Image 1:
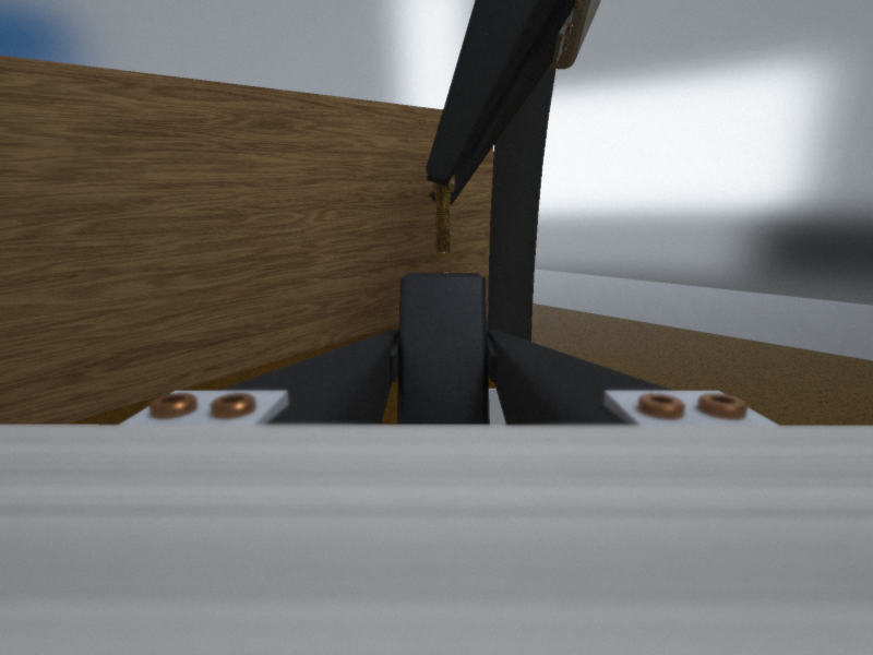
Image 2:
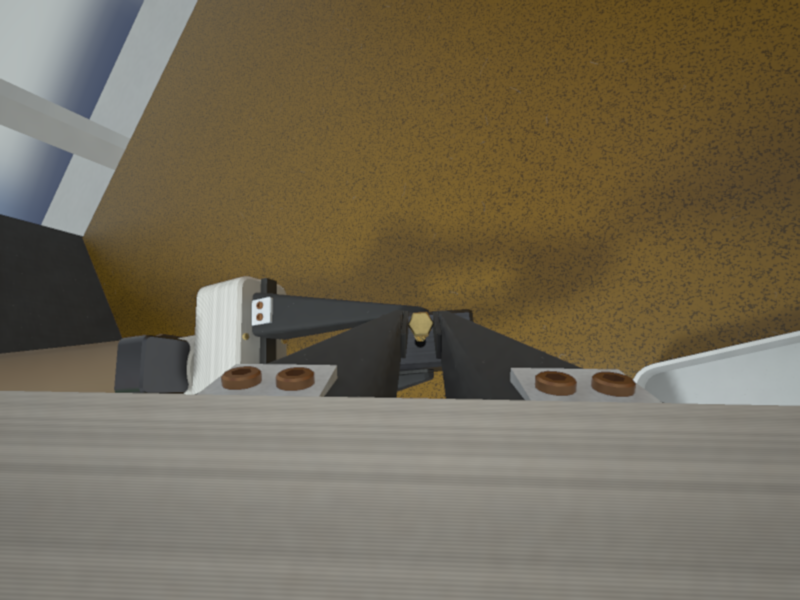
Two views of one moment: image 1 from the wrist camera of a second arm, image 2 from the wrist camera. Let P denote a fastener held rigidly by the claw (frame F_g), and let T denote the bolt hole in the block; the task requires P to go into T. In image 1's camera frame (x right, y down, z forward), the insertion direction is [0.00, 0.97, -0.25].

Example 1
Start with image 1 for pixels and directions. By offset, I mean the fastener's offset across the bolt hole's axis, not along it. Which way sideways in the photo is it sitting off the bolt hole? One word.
left

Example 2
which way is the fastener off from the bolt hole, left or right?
left

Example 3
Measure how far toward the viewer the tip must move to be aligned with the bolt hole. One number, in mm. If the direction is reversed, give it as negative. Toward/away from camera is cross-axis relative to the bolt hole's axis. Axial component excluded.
0

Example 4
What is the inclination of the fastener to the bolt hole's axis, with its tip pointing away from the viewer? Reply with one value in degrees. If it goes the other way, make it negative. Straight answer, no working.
0

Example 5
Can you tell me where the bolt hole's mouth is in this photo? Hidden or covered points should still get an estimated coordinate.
(446, 290)

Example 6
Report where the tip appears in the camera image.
(443, 256)

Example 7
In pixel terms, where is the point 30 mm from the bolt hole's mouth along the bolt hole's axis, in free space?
(446, 220)

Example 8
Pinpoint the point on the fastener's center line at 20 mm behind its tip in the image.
(443, 210)

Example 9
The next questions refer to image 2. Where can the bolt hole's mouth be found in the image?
(420, 341)

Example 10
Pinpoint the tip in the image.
(420, 335)

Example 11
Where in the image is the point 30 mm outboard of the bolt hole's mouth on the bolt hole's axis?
(420, 333)

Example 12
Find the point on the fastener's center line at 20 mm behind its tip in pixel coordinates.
(420, 329)

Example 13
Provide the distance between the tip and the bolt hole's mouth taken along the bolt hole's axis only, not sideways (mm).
15

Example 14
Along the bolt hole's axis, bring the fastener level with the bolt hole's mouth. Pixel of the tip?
(420, 339)

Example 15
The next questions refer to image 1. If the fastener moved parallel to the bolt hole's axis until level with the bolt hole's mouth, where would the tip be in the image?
(443, 291)
